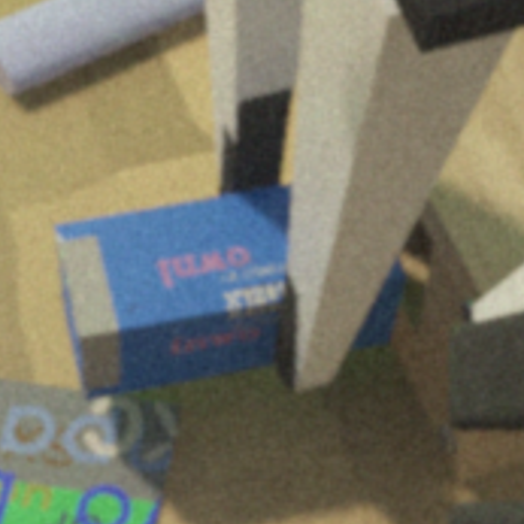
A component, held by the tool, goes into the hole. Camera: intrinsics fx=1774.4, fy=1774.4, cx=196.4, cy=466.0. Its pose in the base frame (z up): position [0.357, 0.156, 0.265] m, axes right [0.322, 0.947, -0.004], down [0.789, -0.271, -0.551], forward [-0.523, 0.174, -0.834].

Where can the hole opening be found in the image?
(396, 236)

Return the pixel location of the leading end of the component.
(381, 257)

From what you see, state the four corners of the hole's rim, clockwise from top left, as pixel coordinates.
(374, 133), (433, 241), (417, 337), (363, 232)

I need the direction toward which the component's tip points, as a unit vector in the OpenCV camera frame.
[0.97, -0.19, 0.12]

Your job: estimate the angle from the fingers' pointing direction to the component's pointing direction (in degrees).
91°

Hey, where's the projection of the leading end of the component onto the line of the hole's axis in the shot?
(382, 240)

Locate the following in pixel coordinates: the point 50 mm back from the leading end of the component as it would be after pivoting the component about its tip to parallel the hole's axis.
(110, 330)

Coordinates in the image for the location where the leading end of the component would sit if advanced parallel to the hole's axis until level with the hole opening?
(394, 253)

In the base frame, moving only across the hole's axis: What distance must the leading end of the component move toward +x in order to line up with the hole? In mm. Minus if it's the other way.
0

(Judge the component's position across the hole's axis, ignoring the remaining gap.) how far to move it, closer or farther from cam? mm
closer, 3 mm

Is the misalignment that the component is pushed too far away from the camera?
Yes

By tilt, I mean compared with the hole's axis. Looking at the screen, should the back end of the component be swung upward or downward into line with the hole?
downward

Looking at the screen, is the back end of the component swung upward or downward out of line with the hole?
upward

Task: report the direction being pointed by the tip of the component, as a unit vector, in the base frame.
[0.10, 0.99, 0.00]

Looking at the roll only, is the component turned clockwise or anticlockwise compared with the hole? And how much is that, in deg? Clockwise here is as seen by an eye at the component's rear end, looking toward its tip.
clockwise, 8°

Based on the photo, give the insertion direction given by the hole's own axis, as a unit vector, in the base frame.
[0.00, 1.00, 0.00]

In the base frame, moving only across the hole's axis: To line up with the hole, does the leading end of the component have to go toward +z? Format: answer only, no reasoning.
yes

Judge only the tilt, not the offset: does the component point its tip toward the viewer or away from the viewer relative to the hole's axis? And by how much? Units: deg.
toward, 4°

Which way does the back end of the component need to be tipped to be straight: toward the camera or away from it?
The back end needs to be tipped toward the camera.

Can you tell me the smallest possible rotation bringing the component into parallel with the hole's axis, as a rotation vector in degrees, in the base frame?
[0, 0, 6]
